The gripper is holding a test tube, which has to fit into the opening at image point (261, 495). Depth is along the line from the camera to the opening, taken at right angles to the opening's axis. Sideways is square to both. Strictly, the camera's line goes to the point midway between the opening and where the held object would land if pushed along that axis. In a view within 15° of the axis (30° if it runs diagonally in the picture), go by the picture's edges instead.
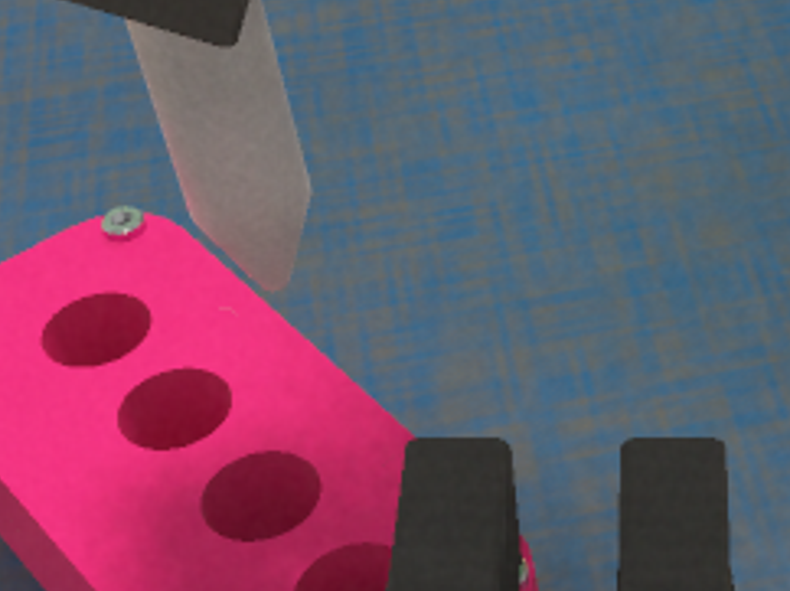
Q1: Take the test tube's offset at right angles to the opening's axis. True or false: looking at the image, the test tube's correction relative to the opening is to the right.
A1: False

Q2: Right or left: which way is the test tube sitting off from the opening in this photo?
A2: right

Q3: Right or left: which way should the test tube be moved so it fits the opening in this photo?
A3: left

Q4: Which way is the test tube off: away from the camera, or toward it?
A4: away

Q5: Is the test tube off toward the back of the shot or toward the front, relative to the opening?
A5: Toward the back
